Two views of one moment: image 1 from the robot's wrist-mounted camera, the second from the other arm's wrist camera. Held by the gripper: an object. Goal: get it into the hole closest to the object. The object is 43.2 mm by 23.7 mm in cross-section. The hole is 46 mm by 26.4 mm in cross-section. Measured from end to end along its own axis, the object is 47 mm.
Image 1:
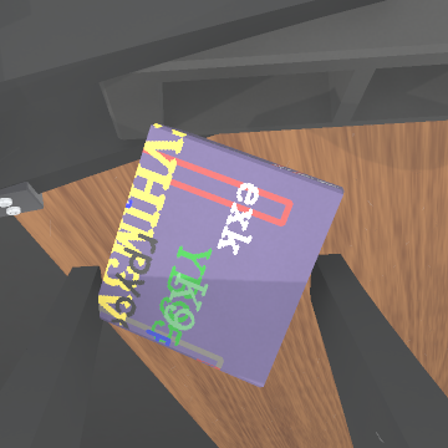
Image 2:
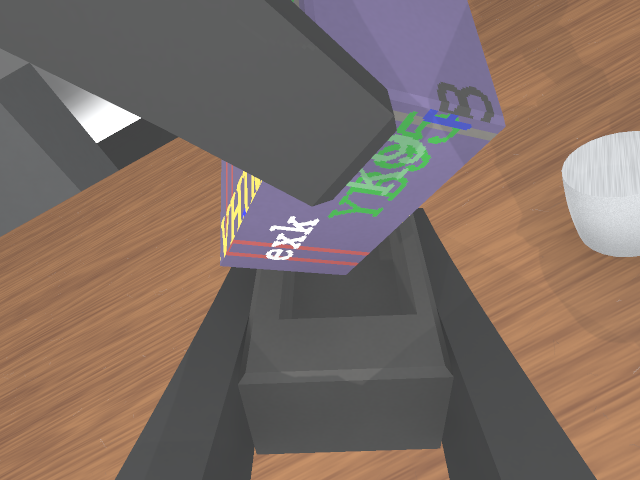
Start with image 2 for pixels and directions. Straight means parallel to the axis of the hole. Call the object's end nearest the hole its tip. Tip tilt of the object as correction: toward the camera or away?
As correction, the tip should be tilted 26° toward the camera.

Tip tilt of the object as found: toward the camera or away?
As found, the tip is tilted 26° away from the camera.

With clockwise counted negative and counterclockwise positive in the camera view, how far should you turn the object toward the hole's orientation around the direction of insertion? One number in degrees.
-9°

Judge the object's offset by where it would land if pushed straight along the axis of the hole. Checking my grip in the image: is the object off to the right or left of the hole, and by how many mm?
Left, 12.6 mm

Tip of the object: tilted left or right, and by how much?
Left by 23°

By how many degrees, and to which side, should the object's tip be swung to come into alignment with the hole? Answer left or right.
23 degrees, right

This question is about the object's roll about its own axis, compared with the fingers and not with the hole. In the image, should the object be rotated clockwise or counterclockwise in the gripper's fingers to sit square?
clockwise
